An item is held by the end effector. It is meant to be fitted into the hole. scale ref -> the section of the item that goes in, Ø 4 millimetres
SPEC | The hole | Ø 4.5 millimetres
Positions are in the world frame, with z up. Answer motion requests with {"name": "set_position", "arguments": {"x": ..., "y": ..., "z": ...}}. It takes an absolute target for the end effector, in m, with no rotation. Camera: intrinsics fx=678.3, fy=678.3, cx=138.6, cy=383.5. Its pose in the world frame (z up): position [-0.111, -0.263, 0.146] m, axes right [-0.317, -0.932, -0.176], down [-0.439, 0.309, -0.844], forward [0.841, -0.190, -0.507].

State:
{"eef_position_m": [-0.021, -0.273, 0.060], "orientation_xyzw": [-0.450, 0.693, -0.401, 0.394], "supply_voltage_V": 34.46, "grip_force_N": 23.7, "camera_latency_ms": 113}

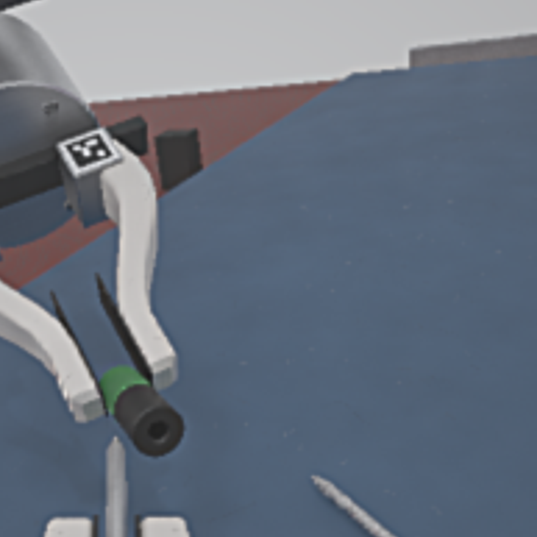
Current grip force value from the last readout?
23.7 N

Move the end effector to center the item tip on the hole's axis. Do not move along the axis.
{"name": "set_position", "arguments": {"x": -0.022, "y": -0.284, "z": 0.057}}
